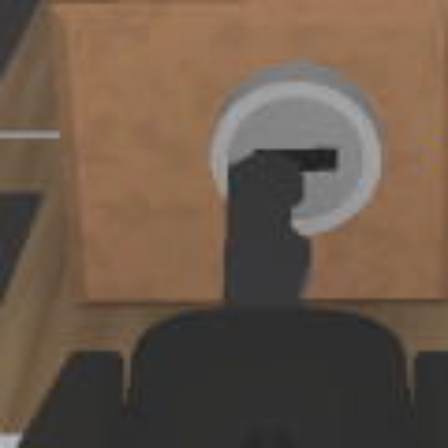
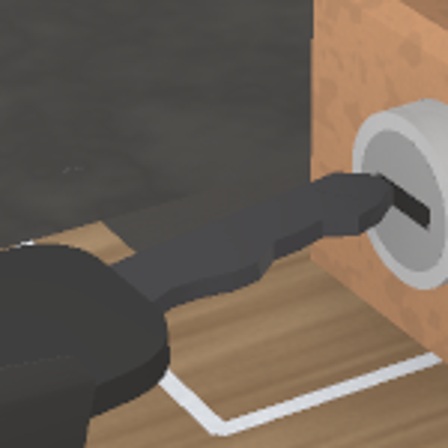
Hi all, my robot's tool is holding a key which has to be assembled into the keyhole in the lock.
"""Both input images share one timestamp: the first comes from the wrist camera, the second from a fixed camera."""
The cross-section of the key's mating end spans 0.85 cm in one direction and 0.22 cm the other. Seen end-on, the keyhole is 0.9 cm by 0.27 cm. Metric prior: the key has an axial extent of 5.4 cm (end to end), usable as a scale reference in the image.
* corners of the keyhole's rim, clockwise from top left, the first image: (253, 148), (337, 147), (338, 170), (254, 171)
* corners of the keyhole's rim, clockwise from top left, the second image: (377, 170), (430, 208), (429, 232), (377, 194)
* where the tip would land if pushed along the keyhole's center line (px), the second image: (386, 188)

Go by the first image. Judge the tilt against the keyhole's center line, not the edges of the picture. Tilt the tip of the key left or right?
Right

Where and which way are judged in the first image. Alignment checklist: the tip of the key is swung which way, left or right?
left
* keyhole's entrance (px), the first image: (295, 159)
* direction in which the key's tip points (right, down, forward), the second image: [0.79, -0.31, 0.53]
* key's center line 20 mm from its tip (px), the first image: (268, 264)
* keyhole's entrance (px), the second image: (403, 201)
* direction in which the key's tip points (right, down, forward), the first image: [0.00, -0.47, 0.88]
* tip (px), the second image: (384, 189)
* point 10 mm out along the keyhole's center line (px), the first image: (294, 202)
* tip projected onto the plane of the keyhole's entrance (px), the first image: (268, 159)

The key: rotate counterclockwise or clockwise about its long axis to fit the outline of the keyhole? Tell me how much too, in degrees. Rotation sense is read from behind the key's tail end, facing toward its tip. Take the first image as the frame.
1.5 degrees counterclockwise
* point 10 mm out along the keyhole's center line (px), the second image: (318, 228)
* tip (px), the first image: (268, 160)
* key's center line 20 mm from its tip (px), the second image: (215, 260)

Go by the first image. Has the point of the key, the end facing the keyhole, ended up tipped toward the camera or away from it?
Toward the camera

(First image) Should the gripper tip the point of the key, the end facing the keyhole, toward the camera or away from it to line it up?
Away from it

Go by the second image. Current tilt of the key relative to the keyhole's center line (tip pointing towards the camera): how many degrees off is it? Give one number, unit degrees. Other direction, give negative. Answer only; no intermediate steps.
+1.2
